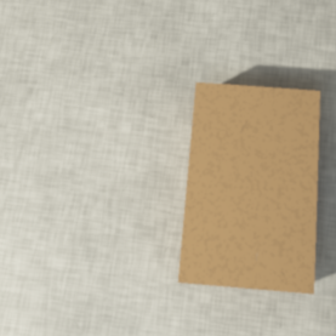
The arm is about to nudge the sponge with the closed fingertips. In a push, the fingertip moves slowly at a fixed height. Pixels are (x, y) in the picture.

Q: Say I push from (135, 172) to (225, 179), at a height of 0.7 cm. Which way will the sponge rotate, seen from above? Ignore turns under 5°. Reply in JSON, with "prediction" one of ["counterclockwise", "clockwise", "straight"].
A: {"prediction": "straight"}
